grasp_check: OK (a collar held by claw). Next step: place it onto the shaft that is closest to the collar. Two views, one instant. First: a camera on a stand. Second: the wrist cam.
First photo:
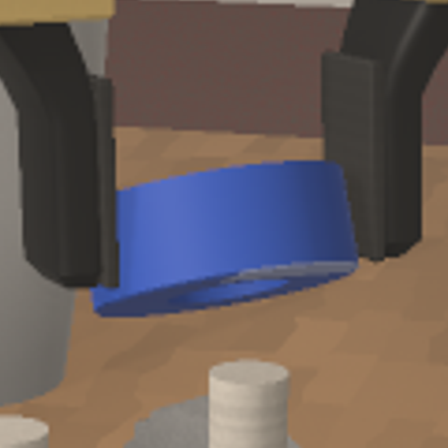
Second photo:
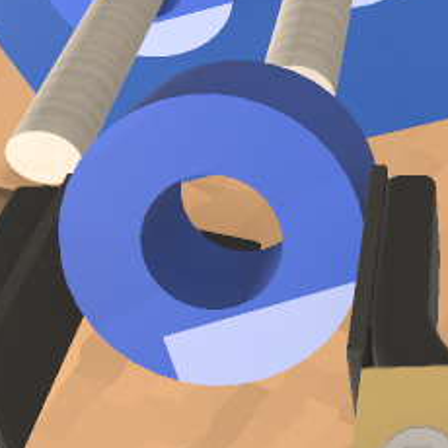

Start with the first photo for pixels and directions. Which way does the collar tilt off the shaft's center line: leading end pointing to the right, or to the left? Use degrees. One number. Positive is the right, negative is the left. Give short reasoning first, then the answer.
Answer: Leading end at [227, 291]
10 mm back along its center line: [212, 204]
If it were straight, that would be at [227, 204]
The difference has a component of 16.1 px to the left
At about 8.95 px/mm, that's 16.1 / 8.95 = 1.8 mm
Its tail end leans asin(1.8 / 10) = 10° that way, so its leading end points to the right
Final answer: +10
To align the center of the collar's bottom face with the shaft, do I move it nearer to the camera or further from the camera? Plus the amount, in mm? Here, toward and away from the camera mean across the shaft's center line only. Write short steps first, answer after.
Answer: The first photo: leading end at [227, 291], shaft at [248, 372]
The second photo: leading end at [244, 191], shaft at [295, 95]
Let g be the gap along the axis, d the offset away from the first photo's camera, and s the offset to the right in the first photo
s ≈ -2.5 mm
In the first photo it looks 9.0 mm out along the axis: 0.95 g + 0.3 d = 9.0
In the second photo it looks 11.3 mm out along the axis: 0.69 g - 0.72 d + 0.08 s = 11.3
Solving: g = 11.1 mm, d = -5.3 mm
Final answer: Further, 5.3 mm
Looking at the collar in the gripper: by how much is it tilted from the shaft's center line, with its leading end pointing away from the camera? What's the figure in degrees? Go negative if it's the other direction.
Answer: -22
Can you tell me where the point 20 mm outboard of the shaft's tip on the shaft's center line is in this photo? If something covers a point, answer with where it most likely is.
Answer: [250, 203]
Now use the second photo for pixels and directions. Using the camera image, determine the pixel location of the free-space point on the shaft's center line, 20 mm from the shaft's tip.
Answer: [263, 233]
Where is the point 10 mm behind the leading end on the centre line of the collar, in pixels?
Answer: [216, 235]
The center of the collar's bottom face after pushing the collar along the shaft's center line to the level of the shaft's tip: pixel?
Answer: [263, 119]
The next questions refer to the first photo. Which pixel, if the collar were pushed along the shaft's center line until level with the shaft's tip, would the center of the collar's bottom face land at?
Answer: [226, 385]
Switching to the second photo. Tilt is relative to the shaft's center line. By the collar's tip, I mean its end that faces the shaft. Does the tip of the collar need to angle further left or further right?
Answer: Further left
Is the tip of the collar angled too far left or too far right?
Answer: Too far right
